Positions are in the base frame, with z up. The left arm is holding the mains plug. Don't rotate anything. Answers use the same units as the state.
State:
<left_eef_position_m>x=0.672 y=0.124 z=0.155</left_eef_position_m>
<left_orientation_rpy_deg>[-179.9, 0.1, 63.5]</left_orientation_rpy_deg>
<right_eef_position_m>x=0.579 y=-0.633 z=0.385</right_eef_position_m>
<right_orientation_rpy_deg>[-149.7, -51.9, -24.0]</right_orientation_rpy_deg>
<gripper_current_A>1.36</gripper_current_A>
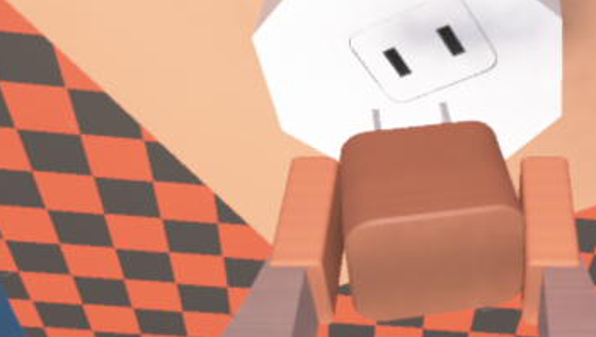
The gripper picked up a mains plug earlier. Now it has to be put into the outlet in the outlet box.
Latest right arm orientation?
[-149.7, -51.9, -24.0]
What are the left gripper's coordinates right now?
x=0.672 y=0.124 z=0.155
